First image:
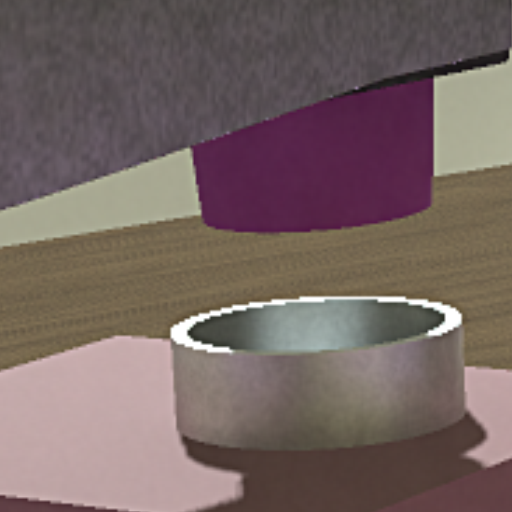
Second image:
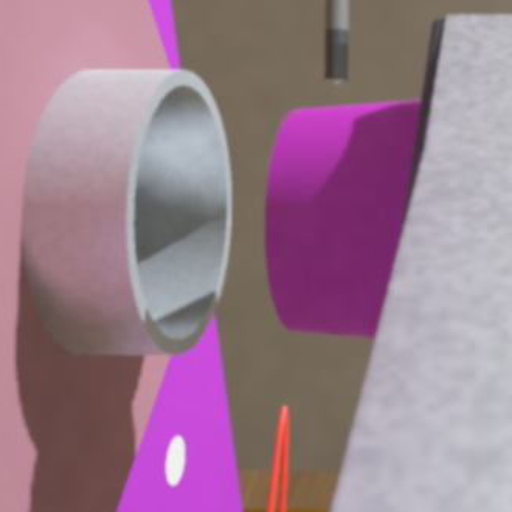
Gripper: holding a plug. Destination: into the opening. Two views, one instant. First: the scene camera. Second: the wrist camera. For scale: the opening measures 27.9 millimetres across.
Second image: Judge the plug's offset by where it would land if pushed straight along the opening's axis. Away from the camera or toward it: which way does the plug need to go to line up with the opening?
toward
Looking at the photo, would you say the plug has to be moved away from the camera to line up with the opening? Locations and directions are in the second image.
No
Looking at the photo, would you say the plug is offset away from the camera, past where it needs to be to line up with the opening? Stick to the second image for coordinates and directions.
Yes
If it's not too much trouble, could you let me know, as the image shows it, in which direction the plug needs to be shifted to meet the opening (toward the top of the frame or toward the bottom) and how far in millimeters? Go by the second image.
Toward the top of the frame, 0.9 mm
